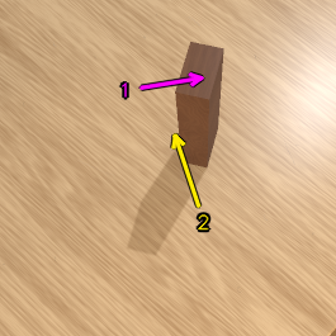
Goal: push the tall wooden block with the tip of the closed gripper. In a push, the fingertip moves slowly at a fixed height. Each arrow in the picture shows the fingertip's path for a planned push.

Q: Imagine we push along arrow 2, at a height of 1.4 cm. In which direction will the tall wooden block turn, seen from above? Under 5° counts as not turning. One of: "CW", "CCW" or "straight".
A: CW
